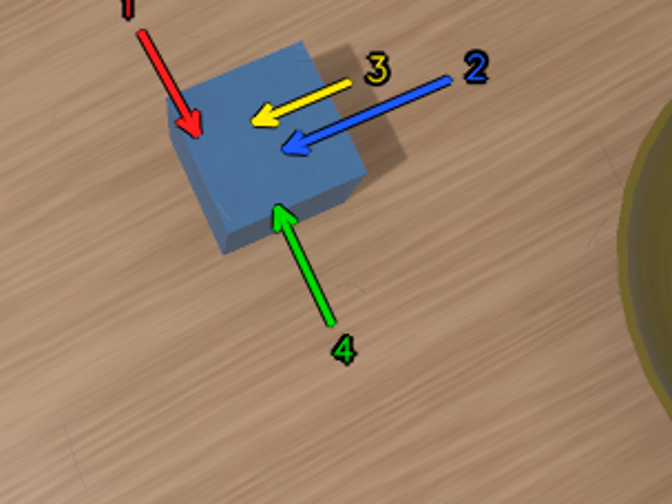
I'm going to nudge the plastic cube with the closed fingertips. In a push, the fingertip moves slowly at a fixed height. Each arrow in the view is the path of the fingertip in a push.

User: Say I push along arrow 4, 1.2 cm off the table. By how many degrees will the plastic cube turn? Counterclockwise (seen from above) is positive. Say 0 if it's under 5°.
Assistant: 0
